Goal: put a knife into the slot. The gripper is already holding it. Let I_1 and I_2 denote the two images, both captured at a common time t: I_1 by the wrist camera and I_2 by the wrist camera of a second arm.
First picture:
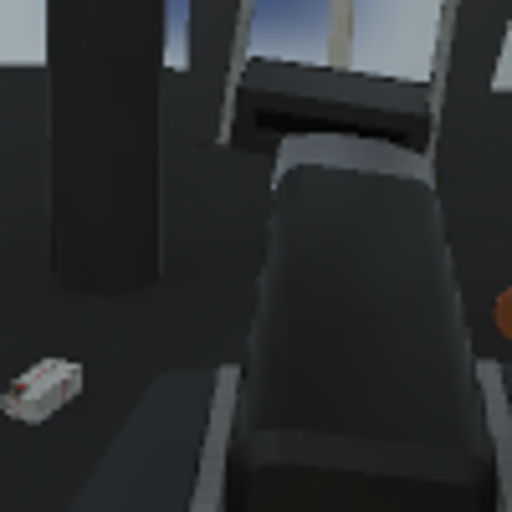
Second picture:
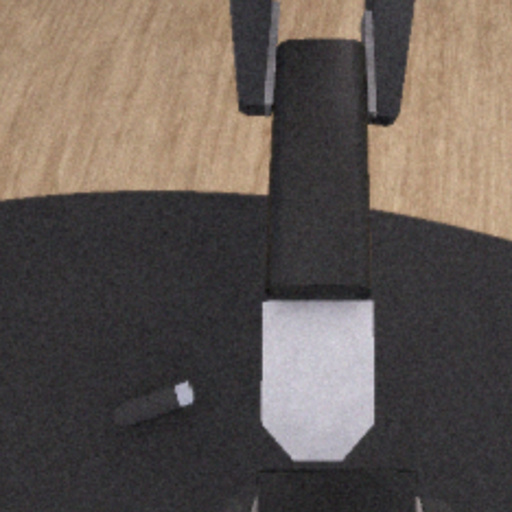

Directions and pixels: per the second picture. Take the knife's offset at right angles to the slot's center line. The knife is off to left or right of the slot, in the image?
Left

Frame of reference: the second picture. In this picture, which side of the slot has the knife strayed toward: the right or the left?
It has strayed toward the left.

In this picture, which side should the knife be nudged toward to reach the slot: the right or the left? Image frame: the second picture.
It should be nudged toward the right.
